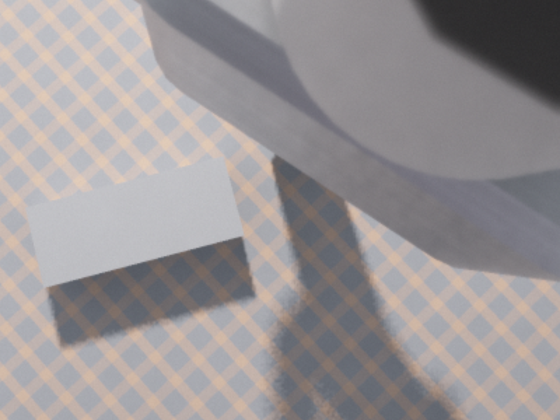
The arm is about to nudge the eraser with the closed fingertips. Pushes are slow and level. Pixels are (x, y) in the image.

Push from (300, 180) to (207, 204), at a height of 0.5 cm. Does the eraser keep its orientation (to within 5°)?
Yes

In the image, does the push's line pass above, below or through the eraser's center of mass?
Through it

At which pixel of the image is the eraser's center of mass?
(136, 221)

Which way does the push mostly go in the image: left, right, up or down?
left
